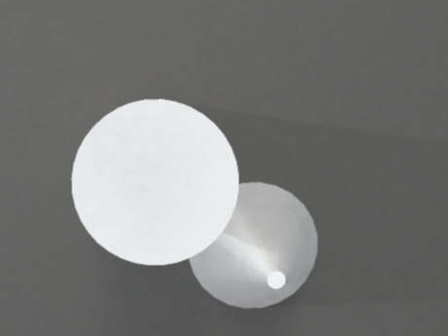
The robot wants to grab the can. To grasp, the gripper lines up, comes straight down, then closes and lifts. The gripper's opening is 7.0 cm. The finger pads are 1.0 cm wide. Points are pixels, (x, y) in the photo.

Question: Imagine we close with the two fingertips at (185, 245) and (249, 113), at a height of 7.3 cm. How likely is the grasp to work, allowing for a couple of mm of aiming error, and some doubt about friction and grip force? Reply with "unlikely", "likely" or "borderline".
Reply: borderline
